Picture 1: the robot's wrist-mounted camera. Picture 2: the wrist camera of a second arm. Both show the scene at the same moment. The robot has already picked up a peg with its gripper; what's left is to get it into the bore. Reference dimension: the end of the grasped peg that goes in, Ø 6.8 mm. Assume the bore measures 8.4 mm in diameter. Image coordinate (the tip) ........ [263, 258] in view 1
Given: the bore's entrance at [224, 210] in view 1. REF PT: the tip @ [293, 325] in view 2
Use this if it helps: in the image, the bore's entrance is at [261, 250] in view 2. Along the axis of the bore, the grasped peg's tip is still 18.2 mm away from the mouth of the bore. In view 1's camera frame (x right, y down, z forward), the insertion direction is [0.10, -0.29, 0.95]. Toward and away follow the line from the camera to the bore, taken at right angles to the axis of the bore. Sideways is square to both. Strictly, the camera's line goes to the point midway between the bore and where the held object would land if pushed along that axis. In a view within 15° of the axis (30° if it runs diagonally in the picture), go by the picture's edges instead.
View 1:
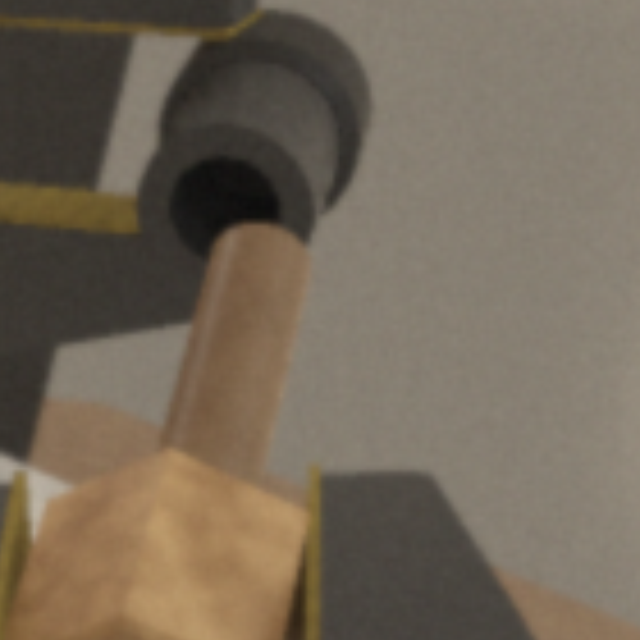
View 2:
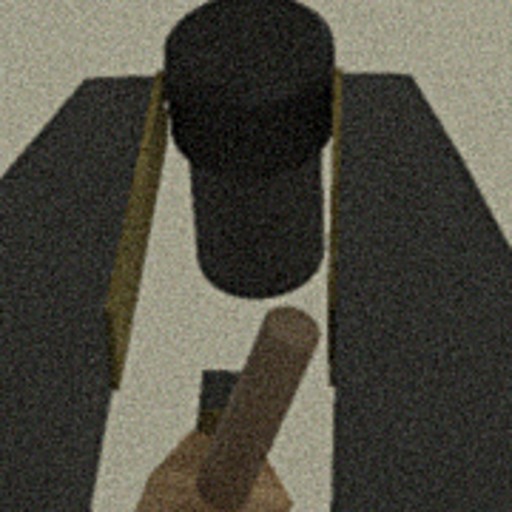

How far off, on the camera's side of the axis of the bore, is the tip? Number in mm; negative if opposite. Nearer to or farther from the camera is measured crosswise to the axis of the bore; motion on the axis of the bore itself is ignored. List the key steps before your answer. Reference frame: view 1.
View 1: tip at [263, 258], bore at [224, 210]
View 2: tip at [293, 325], bore at [261, 250]
Let g be the gap along the axis, d the offset away from view 1's camera, and s the offset to the right in view 1
s ≈ 3.8 mm
In view 1 it looks 1.9 mm out along the axis: 0.35 g + 0.94 d - 0.02 s = 1.9
In view 2 it looks 8.6 mm out along the axis: 0.68 g + 0.24 d - 0.69 s = 8.6
Solving: g = 18.1 mm, d = -4.7 mm
Answer: 4.7
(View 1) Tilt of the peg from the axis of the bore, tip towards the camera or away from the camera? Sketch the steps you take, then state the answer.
Tip at [263, 258]
30 mm back along its center line: [182, 569]
If it were straight, that would be at [193, 429]
The difference has a component of 145.1 px away from the camera
At about 15.57 px/mm, that's 145.1 / 15.57 = 9.3 mm
Its rear end leans asin(9.3 / 30) = 18° that way, so its tip points towards the camera
Answer: Towards
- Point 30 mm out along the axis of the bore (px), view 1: [156, 356]
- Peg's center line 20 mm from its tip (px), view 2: [243, 439]
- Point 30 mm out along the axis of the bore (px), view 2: [272, 432]
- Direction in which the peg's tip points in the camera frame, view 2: [0.34, -0.80, -0.49]
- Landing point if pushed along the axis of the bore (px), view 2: [288, 212]
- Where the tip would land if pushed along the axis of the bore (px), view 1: [296, 177]
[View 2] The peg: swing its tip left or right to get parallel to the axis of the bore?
Left
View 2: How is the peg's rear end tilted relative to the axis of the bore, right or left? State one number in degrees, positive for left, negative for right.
19
